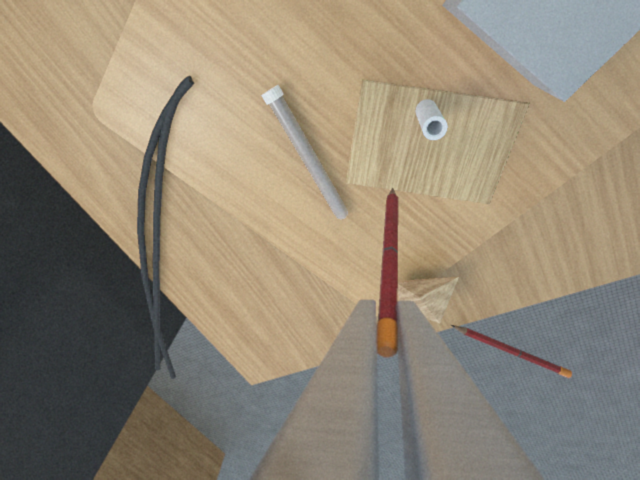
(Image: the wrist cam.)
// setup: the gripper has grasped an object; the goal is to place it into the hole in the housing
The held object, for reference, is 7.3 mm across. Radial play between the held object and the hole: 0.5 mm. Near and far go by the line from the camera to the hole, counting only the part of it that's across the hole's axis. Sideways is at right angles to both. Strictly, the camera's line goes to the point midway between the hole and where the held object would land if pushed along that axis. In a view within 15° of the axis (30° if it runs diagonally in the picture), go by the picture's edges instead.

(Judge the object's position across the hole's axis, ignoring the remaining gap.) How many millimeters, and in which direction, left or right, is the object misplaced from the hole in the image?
30.9 mm, left
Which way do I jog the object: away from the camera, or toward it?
toward
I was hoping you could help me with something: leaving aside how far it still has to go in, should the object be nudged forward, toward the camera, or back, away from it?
forward
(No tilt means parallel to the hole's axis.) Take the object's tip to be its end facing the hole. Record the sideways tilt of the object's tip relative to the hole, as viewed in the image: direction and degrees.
Right, 3°
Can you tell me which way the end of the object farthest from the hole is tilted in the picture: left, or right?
Left
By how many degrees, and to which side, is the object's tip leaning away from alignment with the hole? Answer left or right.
3 degrees, right
